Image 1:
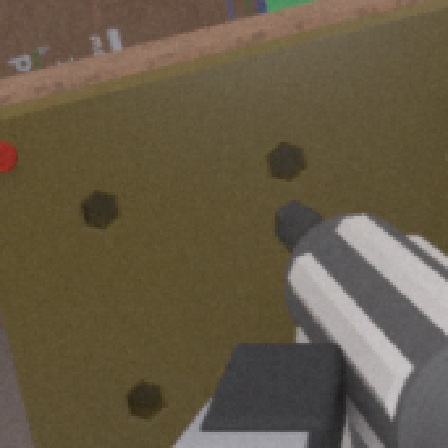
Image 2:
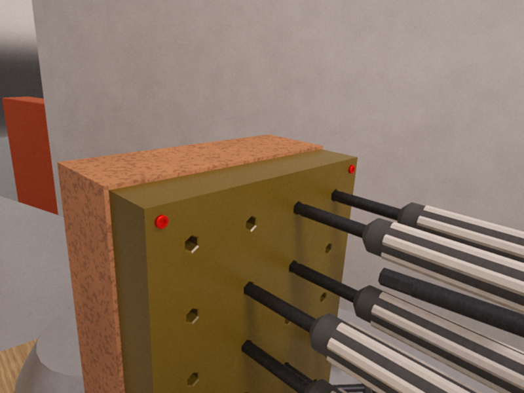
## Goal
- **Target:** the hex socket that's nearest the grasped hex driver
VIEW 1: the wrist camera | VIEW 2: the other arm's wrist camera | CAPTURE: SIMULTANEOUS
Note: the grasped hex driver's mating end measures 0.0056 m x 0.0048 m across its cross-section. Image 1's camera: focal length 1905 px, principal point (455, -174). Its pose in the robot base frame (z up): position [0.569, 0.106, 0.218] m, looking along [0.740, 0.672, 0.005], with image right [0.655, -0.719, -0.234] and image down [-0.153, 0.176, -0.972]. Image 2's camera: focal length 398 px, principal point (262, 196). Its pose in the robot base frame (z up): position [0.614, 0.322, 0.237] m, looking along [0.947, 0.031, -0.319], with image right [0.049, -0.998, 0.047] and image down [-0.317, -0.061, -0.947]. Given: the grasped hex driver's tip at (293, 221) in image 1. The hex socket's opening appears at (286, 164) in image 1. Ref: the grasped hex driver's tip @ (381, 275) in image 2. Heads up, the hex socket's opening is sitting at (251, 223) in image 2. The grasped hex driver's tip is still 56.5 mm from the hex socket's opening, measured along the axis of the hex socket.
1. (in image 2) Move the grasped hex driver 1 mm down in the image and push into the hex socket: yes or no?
No. Tilt the grasped hex driver's back end 4 degrees down in the image and 6 degrees towards the camera, pivoting on its tip. Twist it 13 degrees counterclockwise, as seen from its back end. Then make that move, and guide it straight in.
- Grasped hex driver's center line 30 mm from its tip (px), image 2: (491, 314)
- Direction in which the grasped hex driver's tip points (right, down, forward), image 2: [-0.79, -0.22, 0.57]
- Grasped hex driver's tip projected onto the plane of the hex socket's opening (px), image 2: (252, 221)
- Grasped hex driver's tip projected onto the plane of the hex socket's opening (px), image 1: (286, 157)

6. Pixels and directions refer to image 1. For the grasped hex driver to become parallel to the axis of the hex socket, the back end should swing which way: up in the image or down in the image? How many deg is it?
Down, 2 degrees

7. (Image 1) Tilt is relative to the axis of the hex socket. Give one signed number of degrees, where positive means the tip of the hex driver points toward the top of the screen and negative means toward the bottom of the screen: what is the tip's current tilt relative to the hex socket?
-2
